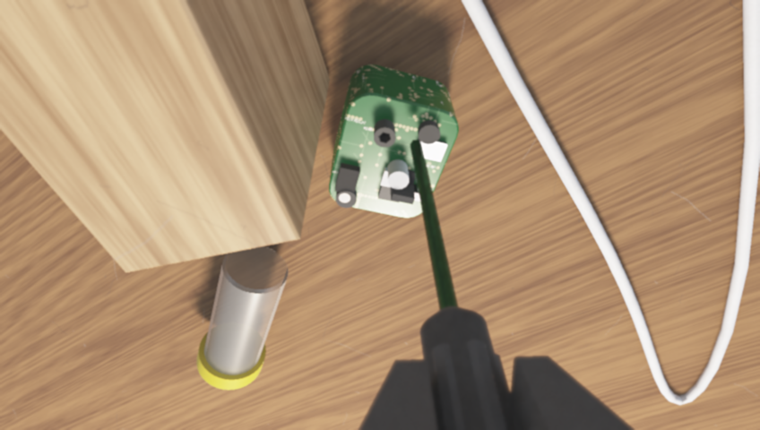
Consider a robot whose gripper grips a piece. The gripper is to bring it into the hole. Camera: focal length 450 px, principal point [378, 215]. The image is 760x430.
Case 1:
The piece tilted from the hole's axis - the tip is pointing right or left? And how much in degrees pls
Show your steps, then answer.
Tip at [415, 143]
50 mm back along its center line: [438, 258]
If it were straight, that would be at [432, 259]
The difference has a component of 6.5 px right
At about 4.54 px/mm, that's 6.5 / 4.54 = 1.4 mm
Its back end leans asin(1.4 / 50) = 2° that way, so its tip points left
Answer: 2° left
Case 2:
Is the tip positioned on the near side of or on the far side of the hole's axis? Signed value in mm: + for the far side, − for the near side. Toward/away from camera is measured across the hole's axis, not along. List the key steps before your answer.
Tip at [415, 143], hole at [384, 137]
Gap along the axis ≈ 1.8 mm
Pushed straight in, it lands at [415, 141]
Its miss has a component of 6.3 px to the far side
Scale that way ≈ 2.83 px/mm
Offset = 6.3 / 2.83 = 2.2 mm
Answer: 2.2
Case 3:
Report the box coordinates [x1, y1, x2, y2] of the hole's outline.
[378, 132, 390, 143]
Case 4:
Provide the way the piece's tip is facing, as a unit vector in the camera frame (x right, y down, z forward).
[-0.04, -0.63, 0.78]
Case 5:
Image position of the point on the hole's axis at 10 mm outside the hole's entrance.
[385, 155]
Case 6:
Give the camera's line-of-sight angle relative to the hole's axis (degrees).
30
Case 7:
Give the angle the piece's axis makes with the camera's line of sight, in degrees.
31
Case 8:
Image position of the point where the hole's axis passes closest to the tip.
[384, 140]
